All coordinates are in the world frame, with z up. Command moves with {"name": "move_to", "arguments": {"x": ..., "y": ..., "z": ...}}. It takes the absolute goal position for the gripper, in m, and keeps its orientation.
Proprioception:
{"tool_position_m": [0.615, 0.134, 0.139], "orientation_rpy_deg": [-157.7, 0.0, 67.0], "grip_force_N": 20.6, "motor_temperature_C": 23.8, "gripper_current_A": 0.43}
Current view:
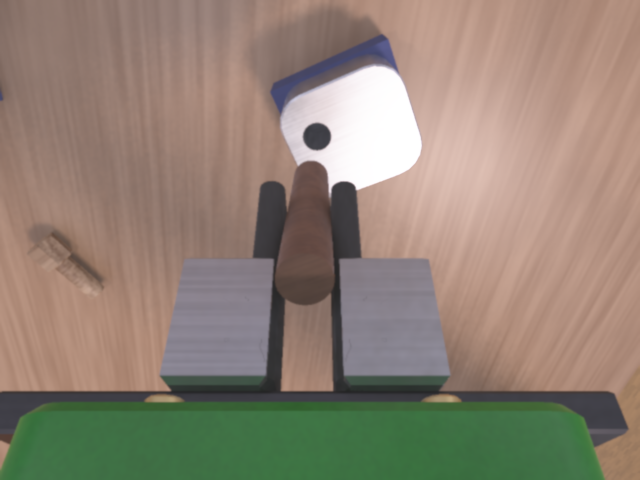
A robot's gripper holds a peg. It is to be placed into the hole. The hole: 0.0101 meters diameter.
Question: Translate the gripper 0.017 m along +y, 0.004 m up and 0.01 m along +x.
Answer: {"name": "move_to", "arguments": {"x": 0.625, "y": 0.151, "z": 0.143}}
